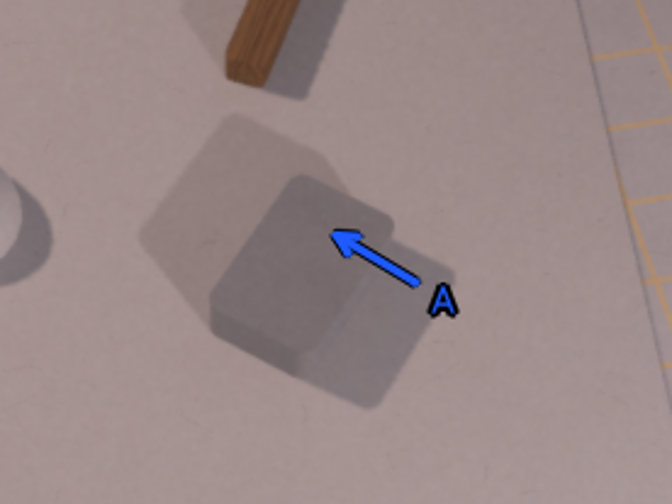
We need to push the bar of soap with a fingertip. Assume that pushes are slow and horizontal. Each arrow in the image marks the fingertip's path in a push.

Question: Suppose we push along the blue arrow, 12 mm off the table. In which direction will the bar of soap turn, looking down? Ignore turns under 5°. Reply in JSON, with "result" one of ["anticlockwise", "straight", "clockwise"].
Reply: {"result": "anticlockwise"}
